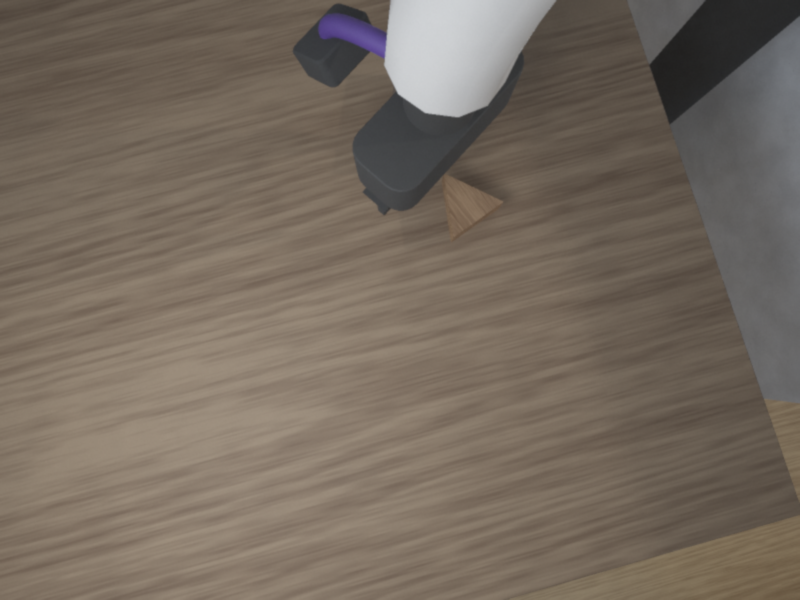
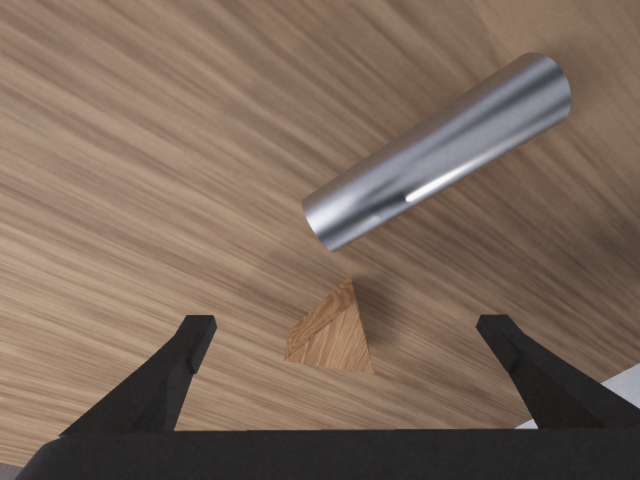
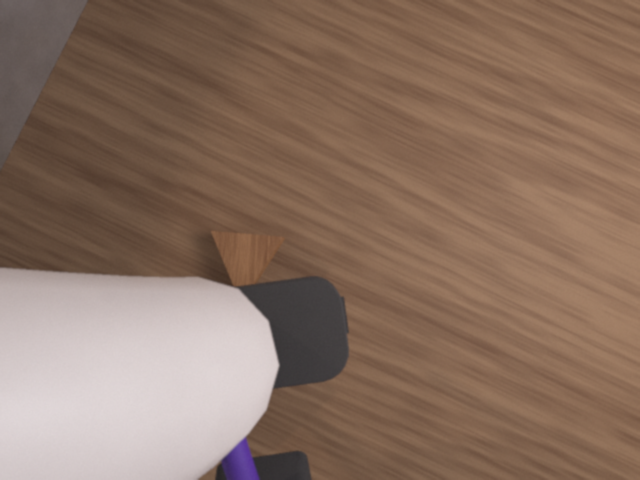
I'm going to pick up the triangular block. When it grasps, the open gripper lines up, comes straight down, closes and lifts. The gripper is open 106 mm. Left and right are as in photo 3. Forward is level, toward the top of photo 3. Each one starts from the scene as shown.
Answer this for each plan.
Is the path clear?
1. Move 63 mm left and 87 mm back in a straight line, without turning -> Yes.
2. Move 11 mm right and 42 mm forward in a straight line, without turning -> Yes.
